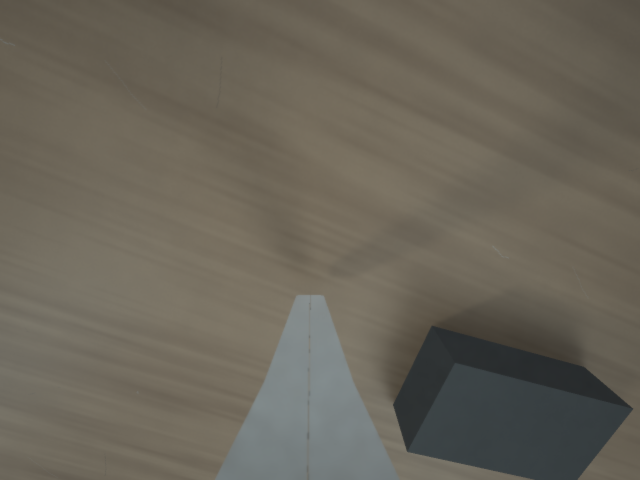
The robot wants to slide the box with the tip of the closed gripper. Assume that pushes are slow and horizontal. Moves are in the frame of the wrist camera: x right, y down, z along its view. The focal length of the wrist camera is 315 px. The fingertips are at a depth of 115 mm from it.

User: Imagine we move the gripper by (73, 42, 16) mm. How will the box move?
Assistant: It slides along with almost no turn.

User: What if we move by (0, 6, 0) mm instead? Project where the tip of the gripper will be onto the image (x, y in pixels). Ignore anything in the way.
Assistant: (310, 317)

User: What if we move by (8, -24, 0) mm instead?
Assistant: (332, 234)

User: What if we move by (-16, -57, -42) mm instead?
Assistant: (236, 90)

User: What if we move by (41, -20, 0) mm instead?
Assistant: (422, 246)

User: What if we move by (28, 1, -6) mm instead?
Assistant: (389, 306)
